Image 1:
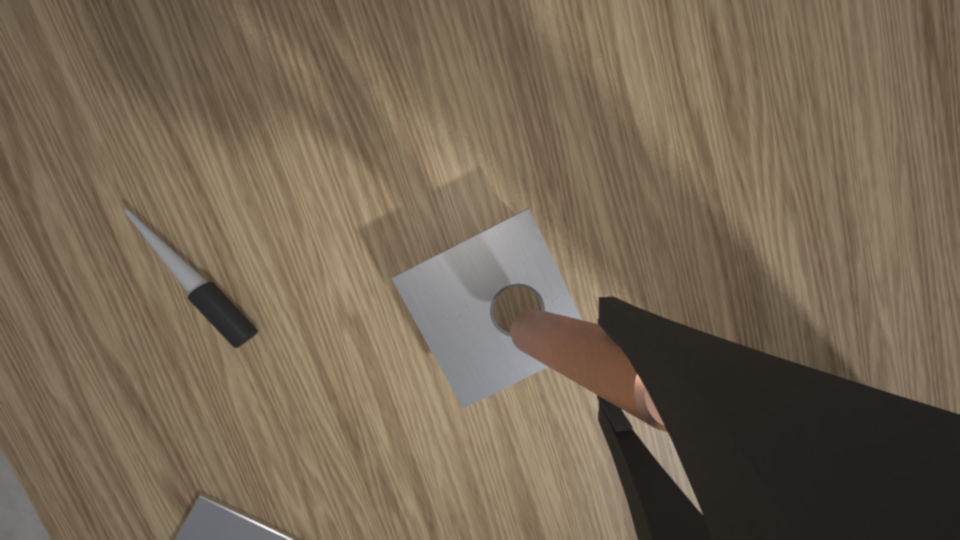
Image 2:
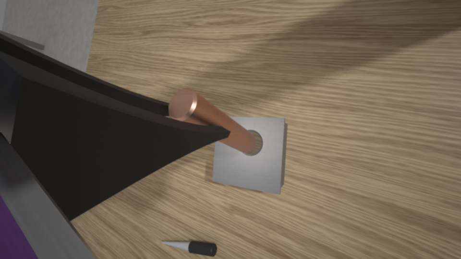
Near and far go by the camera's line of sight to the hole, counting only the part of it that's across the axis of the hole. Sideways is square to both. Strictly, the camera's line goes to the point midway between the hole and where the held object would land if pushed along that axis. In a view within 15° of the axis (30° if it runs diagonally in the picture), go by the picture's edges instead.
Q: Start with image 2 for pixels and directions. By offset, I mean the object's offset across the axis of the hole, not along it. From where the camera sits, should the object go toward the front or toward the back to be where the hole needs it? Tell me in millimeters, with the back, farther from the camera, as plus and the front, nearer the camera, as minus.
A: +4.4 mm
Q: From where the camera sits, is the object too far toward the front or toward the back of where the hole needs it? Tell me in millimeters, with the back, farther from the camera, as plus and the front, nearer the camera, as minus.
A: -4.4 mm
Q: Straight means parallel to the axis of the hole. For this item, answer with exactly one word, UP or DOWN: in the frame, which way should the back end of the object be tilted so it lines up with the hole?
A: DOWN
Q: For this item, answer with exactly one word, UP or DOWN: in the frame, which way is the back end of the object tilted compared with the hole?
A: UP
